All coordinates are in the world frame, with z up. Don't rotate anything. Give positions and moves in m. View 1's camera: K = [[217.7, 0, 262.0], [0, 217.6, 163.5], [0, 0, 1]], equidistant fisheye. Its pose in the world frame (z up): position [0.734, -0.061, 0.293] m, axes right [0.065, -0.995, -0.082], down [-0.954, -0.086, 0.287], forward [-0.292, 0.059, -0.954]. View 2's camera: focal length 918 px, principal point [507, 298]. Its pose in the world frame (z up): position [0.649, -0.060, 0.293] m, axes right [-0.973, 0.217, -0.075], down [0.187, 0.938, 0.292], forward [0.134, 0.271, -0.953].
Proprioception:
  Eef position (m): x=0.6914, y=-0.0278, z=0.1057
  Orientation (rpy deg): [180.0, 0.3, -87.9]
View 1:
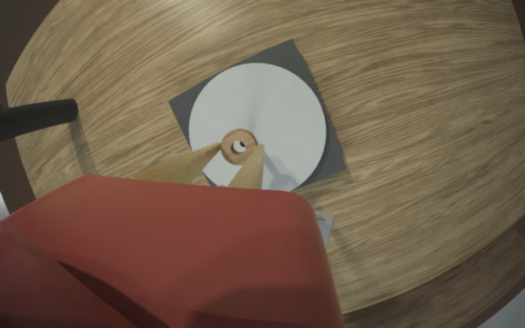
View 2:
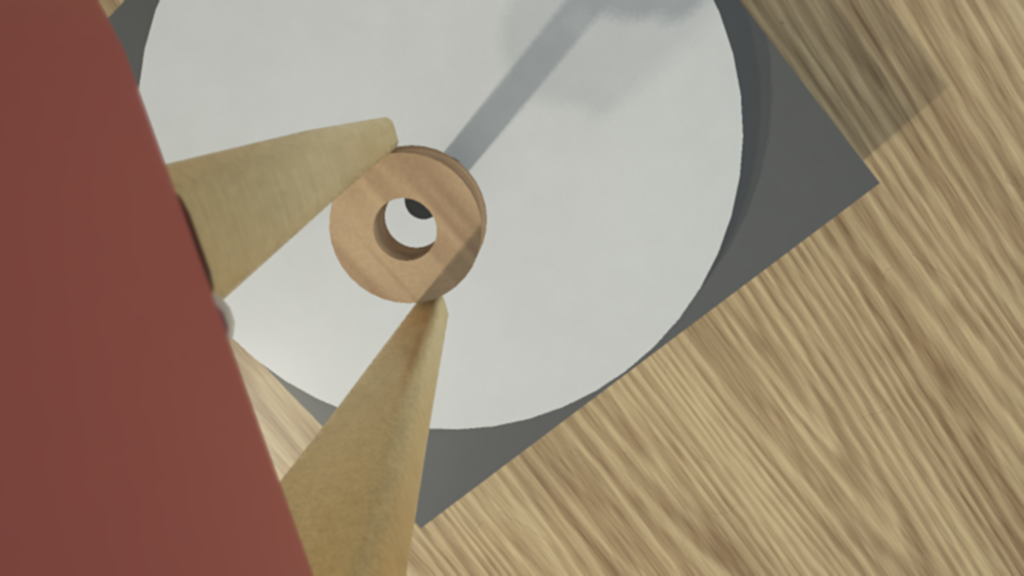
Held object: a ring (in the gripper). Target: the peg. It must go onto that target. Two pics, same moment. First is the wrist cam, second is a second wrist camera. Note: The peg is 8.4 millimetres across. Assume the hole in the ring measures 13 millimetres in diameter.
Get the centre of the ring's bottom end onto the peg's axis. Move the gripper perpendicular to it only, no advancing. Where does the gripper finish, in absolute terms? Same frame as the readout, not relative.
x=0.6914, y=-0.0291, z=0.1057

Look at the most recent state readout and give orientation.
[180.0, 0.3, -87.9]

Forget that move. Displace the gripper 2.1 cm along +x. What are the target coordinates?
x=0.7124, y=-0.0278, z=0.1057
